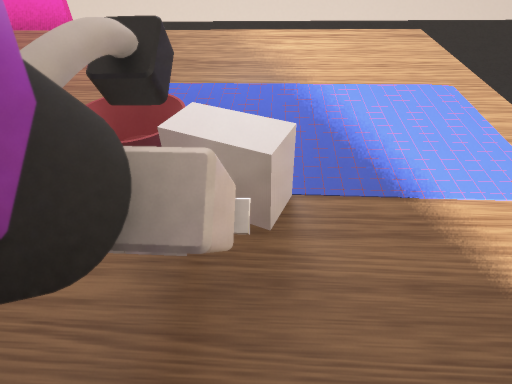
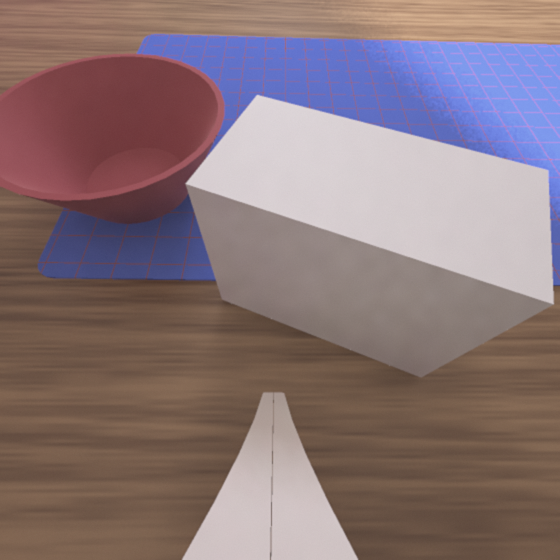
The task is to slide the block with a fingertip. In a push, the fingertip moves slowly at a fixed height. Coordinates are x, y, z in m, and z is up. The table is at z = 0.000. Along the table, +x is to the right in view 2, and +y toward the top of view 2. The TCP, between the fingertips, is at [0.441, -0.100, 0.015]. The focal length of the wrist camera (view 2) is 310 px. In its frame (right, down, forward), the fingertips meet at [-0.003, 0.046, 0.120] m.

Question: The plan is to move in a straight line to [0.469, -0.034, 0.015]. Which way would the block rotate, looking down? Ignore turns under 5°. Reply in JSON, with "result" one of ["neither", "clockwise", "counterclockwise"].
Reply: {"result": "clockwise"}
